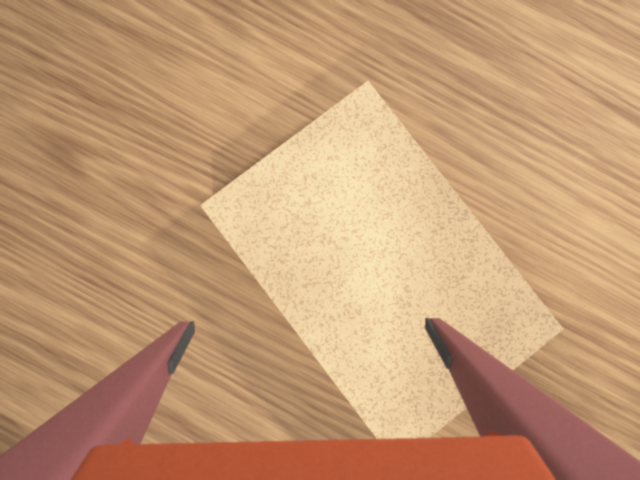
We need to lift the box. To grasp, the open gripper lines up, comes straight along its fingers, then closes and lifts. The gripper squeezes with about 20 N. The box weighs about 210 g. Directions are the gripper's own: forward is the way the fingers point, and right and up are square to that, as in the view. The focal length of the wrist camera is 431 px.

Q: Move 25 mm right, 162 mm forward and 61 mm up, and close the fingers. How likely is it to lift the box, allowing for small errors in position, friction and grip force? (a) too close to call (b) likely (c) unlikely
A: c

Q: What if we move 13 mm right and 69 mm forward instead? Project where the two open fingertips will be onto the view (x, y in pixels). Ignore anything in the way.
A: [256, 259] and [414, 258]

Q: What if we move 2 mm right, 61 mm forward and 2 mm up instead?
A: [231, 262] and [395, 260]

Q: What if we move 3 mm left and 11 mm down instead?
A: [188, 355] and [413, 351]

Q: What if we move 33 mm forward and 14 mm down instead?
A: [218, 320] and [403, 317]

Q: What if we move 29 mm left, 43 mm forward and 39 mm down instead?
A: [162, 360] and [333, 357]

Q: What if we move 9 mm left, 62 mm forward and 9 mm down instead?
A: [210, 282] and [372, 280]

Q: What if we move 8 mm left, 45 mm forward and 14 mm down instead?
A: [205, 308] and [379, 305]
